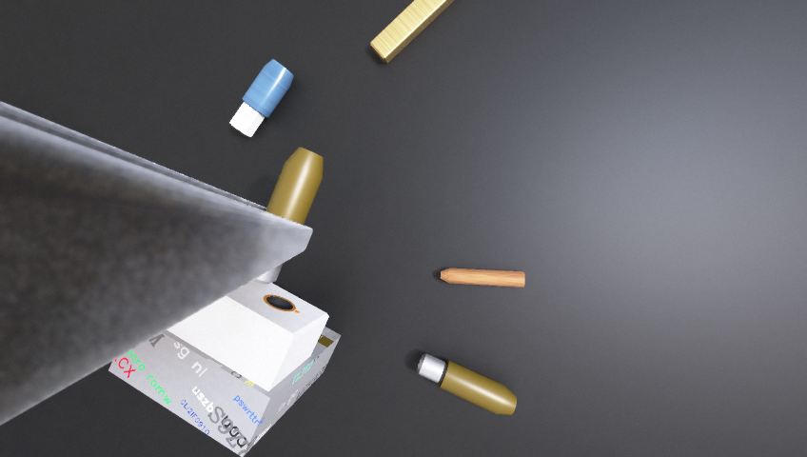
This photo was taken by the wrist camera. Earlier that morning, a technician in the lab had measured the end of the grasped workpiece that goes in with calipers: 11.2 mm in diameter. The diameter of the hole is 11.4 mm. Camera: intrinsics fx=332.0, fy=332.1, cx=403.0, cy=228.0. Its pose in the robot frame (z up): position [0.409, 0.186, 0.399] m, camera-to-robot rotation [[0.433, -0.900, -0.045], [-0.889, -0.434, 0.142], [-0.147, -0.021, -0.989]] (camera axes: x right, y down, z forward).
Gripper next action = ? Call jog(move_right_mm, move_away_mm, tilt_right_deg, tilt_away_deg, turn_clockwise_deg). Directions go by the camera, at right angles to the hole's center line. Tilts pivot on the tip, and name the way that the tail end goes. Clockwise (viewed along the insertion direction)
jog(10.6, 11.6, 3, -1, 0)
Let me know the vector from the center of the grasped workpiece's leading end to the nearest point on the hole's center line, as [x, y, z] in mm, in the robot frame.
[0.0, -5.0, -14.9]
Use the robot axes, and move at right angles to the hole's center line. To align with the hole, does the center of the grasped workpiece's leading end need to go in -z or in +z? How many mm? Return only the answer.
15 mm -z
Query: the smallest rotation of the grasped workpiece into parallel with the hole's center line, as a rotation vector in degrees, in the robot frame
[0, 0, -3]
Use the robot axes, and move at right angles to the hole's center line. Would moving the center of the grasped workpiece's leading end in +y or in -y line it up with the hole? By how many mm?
5 mm -y
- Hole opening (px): (279, 303)
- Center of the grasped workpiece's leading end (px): (259, 279)
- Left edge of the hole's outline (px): (266, 298)
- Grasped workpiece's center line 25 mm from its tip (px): (284, 218)
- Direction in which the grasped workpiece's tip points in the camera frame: [-0.39, 0.92, 0.04]
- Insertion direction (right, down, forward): [-0.43, 0.90, 0.05]
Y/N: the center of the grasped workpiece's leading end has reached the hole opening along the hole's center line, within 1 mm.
No
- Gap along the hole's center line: 11 mm
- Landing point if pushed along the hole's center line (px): (248, 304)
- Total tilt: 3 degrees
